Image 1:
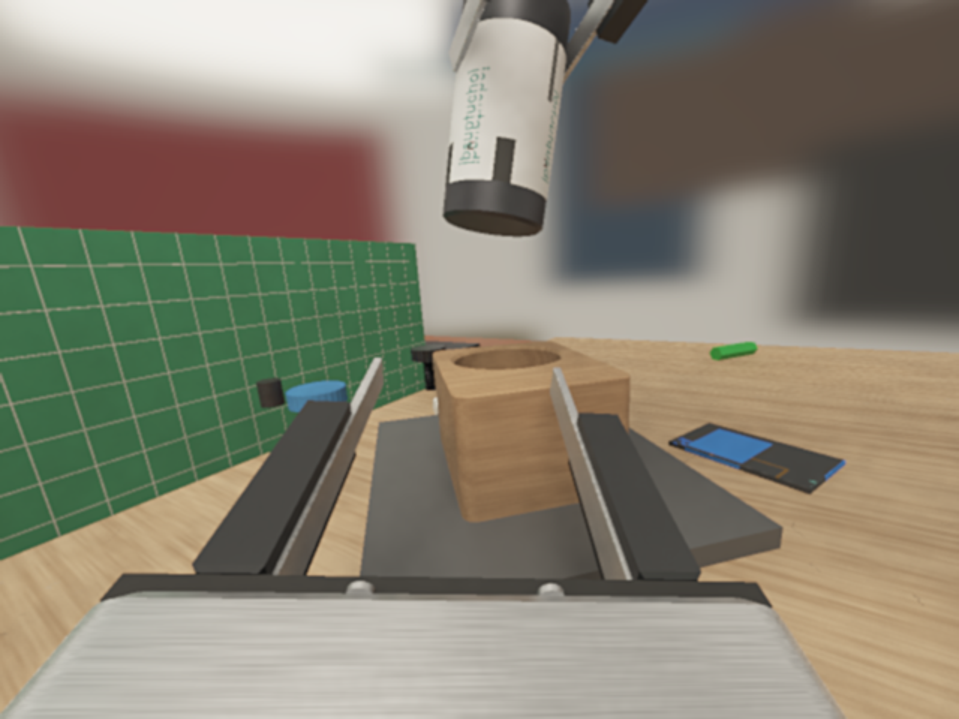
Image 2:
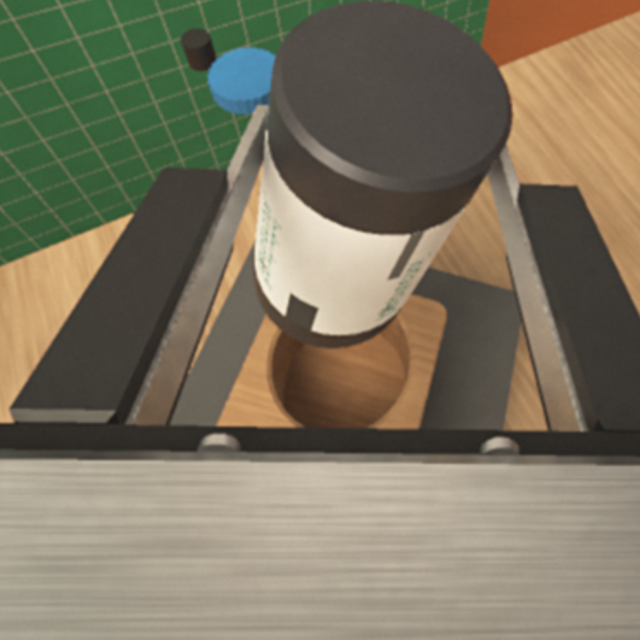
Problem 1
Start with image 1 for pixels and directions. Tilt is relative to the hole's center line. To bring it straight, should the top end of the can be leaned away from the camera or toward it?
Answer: Lean it 5 degrees toward the camera.

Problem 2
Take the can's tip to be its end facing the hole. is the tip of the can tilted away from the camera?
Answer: no

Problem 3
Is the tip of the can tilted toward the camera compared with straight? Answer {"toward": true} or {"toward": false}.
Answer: {"toward": true}

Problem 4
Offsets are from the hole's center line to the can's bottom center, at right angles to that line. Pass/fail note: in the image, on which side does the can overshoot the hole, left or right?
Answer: Left

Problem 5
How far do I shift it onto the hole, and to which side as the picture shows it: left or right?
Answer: 5 mm to the right

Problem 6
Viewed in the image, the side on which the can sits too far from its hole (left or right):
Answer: Left

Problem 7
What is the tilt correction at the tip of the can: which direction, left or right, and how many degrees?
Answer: Right, 10°

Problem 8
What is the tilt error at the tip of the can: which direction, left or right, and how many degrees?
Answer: Left, 10°

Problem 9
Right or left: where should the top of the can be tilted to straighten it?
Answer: left

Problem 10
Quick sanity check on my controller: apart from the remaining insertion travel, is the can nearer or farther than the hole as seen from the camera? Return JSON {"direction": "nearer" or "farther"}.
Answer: {"direction": "farther"}

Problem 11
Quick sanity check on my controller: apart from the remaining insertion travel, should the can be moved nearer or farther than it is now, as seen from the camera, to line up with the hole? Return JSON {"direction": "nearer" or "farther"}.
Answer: {"direction": "nearer"}

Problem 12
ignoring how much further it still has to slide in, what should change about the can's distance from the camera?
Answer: make it closer
